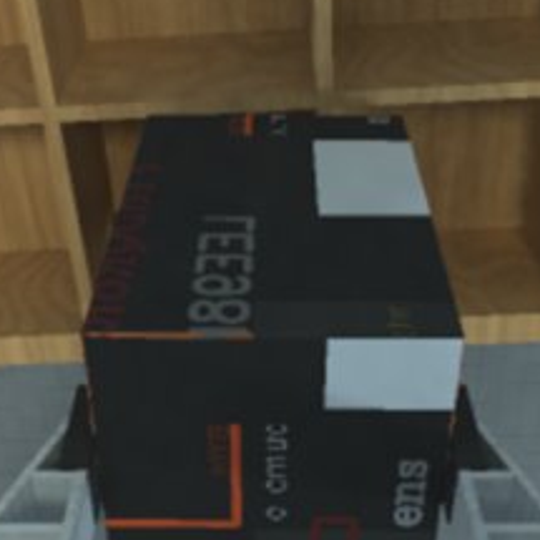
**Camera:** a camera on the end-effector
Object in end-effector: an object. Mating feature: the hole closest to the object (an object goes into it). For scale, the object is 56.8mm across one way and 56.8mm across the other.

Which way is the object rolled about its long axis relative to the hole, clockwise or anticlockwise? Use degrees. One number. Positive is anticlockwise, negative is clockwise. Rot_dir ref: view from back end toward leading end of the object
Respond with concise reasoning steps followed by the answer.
Across its leading end, its midline runs from (156, 227) to (392, 228)
Matched to the hole, that would run from (156, 233) to (393, 222)
So it's rolled about 3° clockwise
Answer: -3
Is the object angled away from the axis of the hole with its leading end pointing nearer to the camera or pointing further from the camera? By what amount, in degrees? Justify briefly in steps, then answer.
Leading end at (274, 227)
50 mm back along its center line: (273, 345)
If it were straight, that would be at (275, 350)
The difference has a component of 4.1 px nearer to the camera
At about 4.11 px/mm, that's 4.1 / 4.11 = 1.0 mm
Its back end leans asin(1.0 / 50) = 1° that way, so its leading end points further from the camera
Answer: further, 1°
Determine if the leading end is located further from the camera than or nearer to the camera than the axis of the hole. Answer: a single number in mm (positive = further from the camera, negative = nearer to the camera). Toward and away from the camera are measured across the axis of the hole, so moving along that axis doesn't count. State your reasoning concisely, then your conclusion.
Leading end at (274, 227), hole at (200, 229)
Gap along the axis ≈ 2.8 mm
Pushed straight in, it lands at (274, 222)
Its miss has a component of 12.0 px nearer to the camera
Scale that way ≈ 3.63 px/mm
Offset = 12.0 / 3.63 = 3.3 mm
Answer: -3.3
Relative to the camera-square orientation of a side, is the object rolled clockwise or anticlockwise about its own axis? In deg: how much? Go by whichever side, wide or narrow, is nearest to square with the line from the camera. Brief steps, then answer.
Across its leading end, its midline runs from (156, 227) to (392, 228)
Square to the camera, that would run from (156, 226) to (392, 229)
So it's rolled about 0°
Answer: 0°
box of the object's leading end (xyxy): [148, 113, 402, 327]
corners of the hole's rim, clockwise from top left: (59, 122), (317, 108), (323, 323), (99, 333)
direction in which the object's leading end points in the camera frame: [0.01, -0.57, 0.82]
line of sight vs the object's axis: 28°
